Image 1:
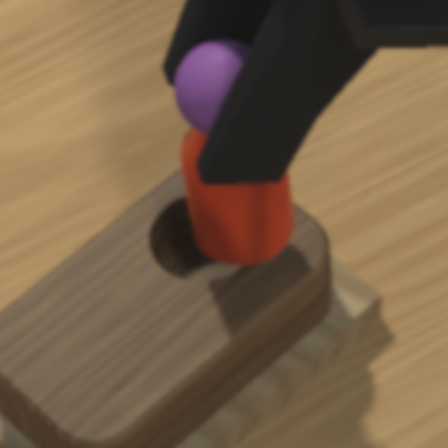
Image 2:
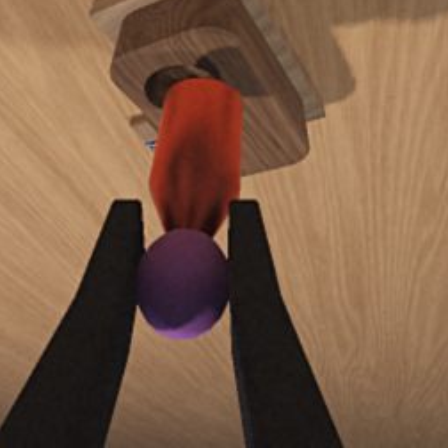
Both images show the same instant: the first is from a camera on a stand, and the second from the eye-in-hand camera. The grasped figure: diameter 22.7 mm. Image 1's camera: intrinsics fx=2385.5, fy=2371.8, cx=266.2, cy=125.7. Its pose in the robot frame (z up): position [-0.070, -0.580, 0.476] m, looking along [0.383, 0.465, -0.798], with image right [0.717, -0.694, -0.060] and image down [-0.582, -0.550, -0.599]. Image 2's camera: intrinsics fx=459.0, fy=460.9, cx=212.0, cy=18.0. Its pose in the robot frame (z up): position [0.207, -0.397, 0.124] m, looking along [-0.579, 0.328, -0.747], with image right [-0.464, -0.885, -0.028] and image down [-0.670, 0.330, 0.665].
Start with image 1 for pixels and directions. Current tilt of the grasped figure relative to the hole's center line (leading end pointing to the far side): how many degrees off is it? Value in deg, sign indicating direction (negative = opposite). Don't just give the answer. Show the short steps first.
Leading end at [243, 225]
50 mm back along its center line: [221, 79]
If it were straight, that would be at [227, 87]
The difference has a component of 9.3 px to the far side
At about 3.82 px/mm, that's 9.3 / 3.82 = 2.4 mm
Its rear end leans asin(2.4 / 50) = 3° that way, so its leading end points to the near side
Final answer: -3
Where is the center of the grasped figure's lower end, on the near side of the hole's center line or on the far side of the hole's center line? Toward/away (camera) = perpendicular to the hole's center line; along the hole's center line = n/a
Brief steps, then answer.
Image 1: leading end at [243, 225], hole at [202, 236]
Image 2: leading end at [204, 102], hole at [182, 91]
Let g be the gap along the axis, d the offset away from image 1's camera, and s the offset to the right in image 1
s ≈ 9.4 mm
In image 1 it looks 1.1 mm out along the axis: 0.57 g + 0.82 d - 0.01 s = 1.1
In image 2 it looks 2.6 mm out along the axis: 0.78 g - 0.04 d - 0.63 s = 2.6
Solving: g = 10.6 mm, d = -5.9 mm
Final answer: near side
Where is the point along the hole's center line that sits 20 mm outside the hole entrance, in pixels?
[195, 185]
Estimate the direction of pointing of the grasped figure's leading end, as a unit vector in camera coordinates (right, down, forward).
[0.08, 0.63, 0.77]
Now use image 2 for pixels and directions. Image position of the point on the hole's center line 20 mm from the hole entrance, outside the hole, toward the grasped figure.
[177, 146]
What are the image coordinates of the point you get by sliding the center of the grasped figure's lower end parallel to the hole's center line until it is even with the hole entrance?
[205, 74]
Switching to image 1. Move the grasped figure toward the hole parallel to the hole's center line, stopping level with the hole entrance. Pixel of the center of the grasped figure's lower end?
[247, 252]
